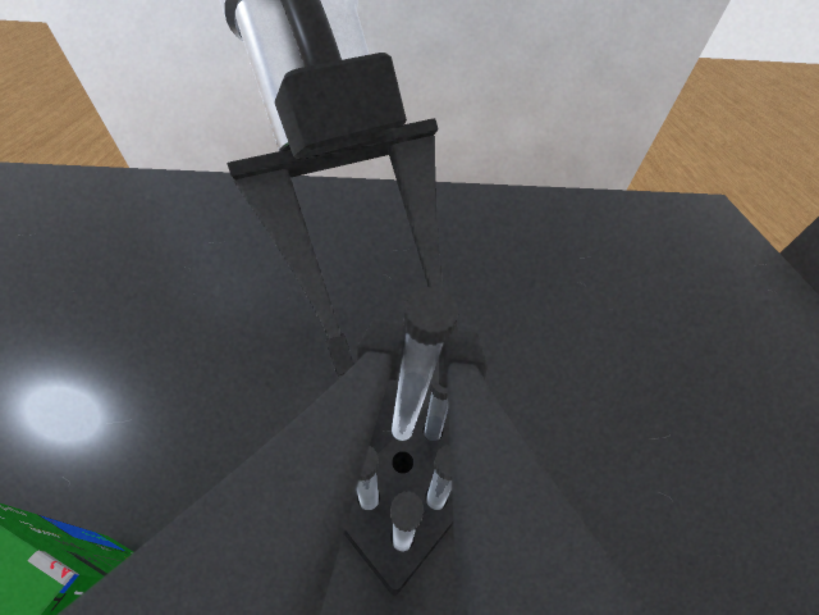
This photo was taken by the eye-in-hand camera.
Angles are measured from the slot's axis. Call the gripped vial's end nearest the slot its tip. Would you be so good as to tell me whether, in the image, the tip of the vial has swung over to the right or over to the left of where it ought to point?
It has swung 2.8° over to the left.
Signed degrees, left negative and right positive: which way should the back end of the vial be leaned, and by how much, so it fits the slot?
-2.8°
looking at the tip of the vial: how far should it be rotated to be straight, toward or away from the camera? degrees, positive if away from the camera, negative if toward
-7.1°
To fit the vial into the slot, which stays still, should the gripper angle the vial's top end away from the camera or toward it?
Angle the top end 7.1 degrees away from the camera.
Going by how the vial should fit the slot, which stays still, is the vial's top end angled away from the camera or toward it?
The top end is angled 7.1 degrees toward the camera.
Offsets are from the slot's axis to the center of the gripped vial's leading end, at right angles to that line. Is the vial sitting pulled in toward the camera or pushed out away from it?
Pushed out away from the camera, 0.9 mm.
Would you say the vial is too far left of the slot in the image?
Yes
